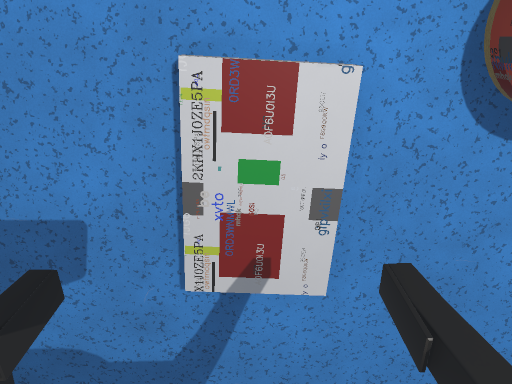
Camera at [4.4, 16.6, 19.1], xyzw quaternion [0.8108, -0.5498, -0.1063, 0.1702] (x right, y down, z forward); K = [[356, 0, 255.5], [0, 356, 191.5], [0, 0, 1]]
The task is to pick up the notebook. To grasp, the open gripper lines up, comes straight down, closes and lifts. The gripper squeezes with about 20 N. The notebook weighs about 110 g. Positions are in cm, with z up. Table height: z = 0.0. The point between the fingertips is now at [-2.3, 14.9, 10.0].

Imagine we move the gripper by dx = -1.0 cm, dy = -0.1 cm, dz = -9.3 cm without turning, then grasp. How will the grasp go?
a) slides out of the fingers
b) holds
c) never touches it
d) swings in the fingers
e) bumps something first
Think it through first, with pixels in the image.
Open fingertips: [142, 192] and [318, 190]
Their height above the table: 0.7 cm
Way in: a finger hits the notebook at [321, 184].
Answer: e
